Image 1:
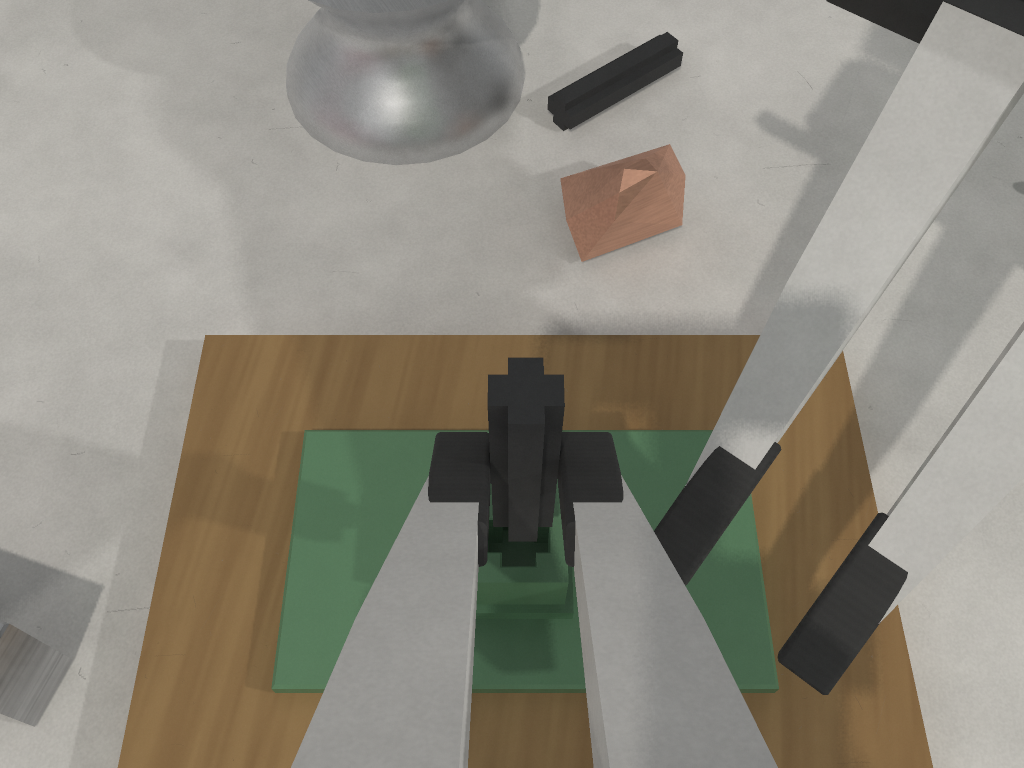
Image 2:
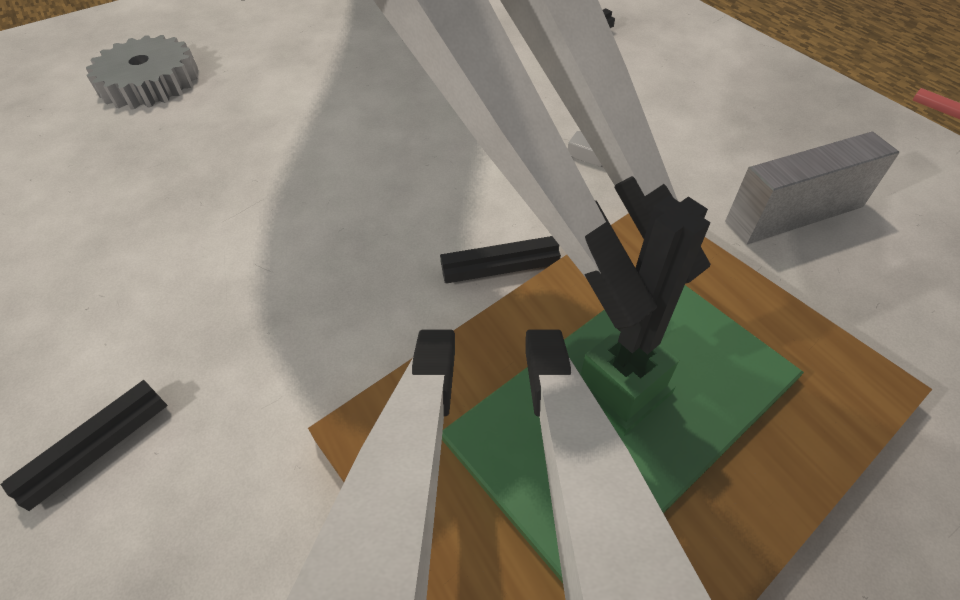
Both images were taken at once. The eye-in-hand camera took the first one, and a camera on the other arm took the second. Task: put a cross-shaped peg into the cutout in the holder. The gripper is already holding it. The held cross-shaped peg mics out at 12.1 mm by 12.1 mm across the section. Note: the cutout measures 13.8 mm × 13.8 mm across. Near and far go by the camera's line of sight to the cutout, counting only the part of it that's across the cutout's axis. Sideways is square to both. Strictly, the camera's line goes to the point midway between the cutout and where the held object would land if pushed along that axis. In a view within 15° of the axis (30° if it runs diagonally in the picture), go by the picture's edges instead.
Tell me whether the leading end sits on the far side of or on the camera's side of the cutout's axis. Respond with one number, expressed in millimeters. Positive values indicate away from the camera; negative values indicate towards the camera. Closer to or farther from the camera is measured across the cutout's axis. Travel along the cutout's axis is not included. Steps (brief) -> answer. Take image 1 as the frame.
Image 1: leading end at [522, 513], cutout at [518, 535]
Image 2: leading end at [638, 336], cutout at [632, 357]
Let g be the gap along the axis, d the offset away from image 1's camera, and s the offset to the right in image 1
s ≈ 0.7 mm
In image 1 it looks 4.5 mm out along the axis: 0.35 g + 0.94 d = 4.5
In image 2 it looks 6.6 mm out along the axis: 0.57 g - 0.38 d - 0.73 s = 6.6
Solving: g = 12.6 mm, d = 0.1 mm
So: 0.1

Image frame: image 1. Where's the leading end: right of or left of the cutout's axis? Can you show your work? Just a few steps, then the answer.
Leading end at [522, 513], cutout at [518, 535]
Gap along the axis ≈ 12.5 mm
Pushed straight in, it lands at [522, 535]
Its miss has a component of 3.2 px right
Scale that way ≈ 4.56 px/mm
Offset = 3.2 / 4.56 = 0.7 mm
So: right

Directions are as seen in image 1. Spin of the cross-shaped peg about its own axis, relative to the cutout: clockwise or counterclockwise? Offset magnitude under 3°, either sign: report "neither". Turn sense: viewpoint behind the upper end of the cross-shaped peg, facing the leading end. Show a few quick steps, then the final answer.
Across its leading end, its midline runs from [493, 513] to [551, 513]
Matched to the cutout, that would run from [493, 513] to [551, 513]
So it's rolled about 0°
So: neither

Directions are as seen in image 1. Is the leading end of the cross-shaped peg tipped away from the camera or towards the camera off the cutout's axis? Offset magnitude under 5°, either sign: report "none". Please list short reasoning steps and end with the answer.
Leading end at [522, 513]
50 mm back along its center line: [525, 393]
If it were straight, that would be at [525, 395]
The difference has a component of 1.6 px away from the camera
At about 5.46 px/mm, that's 1.6 / 5.46 = 0.3 mm
Its upper end leans asin(0.3 / 50) = 0° that way
So: none

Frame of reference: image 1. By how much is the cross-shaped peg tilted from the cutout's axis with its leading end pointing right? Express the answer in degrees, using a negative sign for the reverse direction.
0
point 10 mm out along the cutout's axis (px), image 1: [519, 518]
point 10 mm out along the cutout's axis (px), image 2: [638, 339]
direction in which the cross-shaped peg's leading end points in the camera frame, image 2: [0.01, 0.61, 0.79]
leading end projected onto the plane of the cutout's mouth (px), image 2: [630, 358]

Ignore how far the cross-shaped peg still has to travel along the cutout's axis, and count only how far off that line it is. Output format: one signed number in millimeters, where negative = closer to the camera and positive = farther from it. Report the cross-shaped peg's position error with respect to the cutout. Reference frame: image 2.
-0.7

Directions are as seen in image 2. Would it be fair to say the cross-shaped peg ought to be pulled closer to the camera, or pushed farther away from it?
pushed
